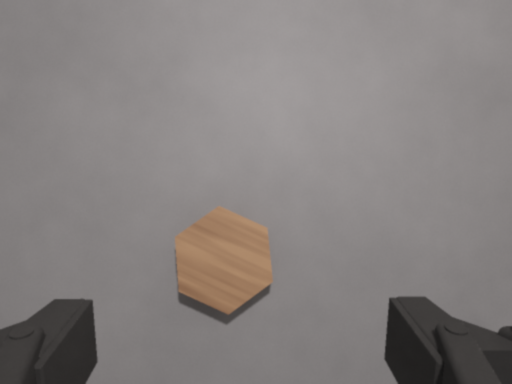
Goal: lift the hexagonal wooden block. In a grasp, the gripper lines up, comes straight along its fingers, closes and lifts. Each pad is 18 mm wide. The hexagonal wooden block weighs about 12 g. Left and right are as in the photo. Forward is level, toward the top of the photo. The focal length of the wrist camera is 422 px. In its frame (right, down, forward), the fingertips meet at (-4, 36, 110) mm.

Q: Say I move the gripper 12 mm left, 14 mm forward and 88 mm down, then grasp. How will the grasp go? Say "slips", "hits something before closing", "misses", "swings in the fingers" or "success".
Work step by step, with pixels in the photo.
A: Open fingertips: (135, 263) and (296, 262)
Their height above the table: 13 mm
Way in: clear.
The fingers overlap it by 3 mm from their tips.
Width at the pads: 44 mm
Once gripped, the pads press on it about 5° from head-on.
Weight: about 12 g
Center of mass: (224, 259)
The pads can hold that.
Answer: success

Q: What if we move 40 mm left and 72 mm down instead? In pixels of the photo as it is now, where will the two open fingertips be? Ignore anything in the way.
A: (59, 298) and (238, 297)

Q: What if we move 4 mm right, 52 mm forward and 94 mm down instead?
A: (174, 186) and (326, 186)

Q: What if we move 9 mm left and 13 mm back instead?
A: (56, 382) and (353, 378)

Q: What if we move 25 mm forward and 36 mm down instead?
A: (134, 237) and (349, 237)

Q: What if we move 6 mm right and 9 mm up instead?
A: (108, 337) and (421, 334)

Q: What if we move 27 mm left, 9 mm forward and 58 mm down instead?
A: (79, 278) and (271, 277)

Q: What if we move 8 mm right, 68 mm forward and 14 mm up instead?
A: (123, 60) and (425, 63)
